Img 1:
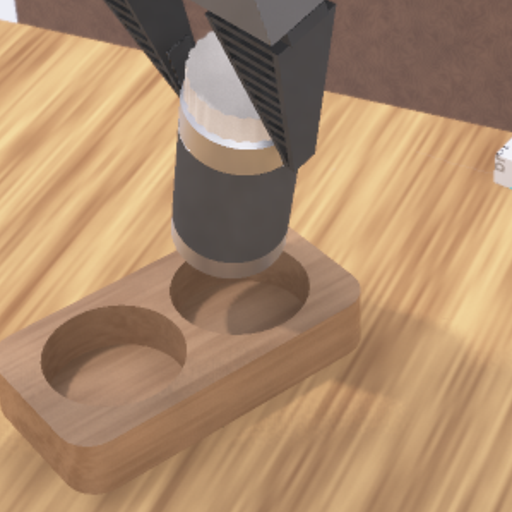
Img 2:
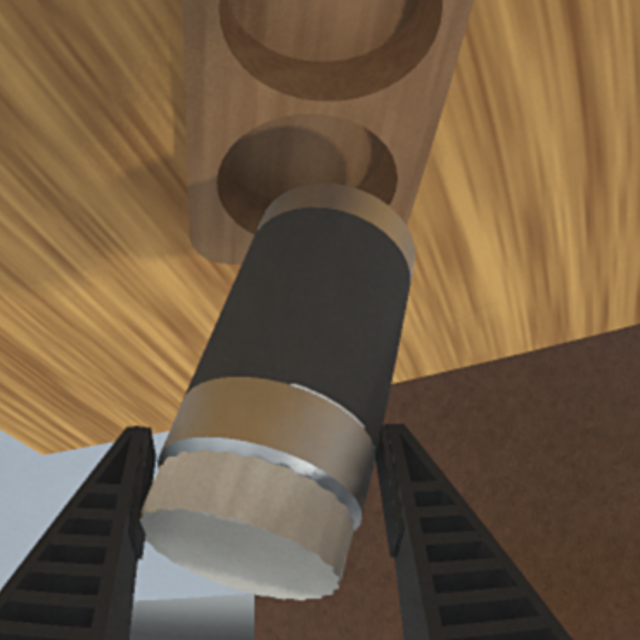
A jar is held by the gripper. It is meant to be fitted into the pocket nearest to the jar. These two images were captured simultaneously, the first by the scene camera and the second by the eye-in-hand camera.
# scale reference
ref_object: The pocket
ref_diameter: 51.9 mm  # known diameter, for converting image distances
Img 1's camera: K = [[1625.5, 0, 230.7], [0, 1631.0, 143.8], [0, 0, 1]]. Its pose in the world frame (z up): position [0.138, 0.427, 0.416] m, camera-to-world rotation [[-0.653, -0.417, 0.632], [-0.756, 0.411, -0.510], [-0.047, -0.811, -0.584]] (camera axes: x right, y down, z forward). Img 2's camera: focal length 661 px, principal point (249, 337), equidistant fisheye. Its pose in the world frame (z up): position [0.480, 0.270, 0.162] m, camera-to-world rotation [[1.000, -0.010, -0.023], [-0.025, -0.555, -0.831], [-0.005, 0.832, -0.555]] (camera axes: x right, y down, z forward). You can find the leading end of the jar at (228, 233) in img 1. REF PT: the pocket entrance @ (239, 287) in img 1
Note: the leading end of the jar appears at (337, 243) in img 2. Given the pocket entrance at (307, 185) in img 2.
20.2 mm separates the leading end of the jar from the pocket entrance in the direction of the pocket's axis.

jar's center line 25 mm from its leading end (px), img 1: (233, 192)
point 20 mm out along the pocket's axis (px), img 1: (237, 244)
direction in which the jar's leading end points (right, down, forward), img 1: [-0.07, 0.62, 0.78]
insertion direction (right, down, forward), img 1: [0.05, 0.81, 0.58]
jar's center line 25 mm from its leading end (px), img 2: (317, 309)
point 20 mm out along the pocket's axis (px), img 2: (311, 237)
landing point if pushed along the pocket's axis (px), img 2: (331, 191)
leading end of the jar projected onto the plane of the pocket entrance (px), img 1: (231, 275)
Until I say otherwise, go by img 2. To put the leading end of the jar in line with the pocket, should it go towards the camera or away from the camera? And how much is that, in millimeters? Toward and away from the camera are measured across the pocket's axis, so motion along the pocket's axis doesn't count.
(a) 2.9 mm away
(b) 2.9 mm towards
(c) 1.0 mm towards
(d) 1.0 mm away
b
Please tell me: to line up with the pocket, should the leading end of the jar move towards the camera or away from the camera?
towards
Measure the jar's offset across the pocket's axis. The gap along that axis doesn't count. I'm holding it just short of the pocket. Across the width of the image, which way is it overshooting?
To the right.
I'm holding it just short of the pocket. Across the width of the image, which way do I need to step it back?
To the left.
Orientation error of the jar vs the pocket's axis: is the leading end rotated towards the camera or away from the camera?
away
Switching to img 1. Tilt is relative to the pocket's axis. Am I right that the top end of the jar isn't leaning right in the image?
No
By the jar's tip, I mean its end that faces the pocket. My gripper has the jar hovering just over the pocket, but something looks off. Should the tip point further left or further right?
Further right.
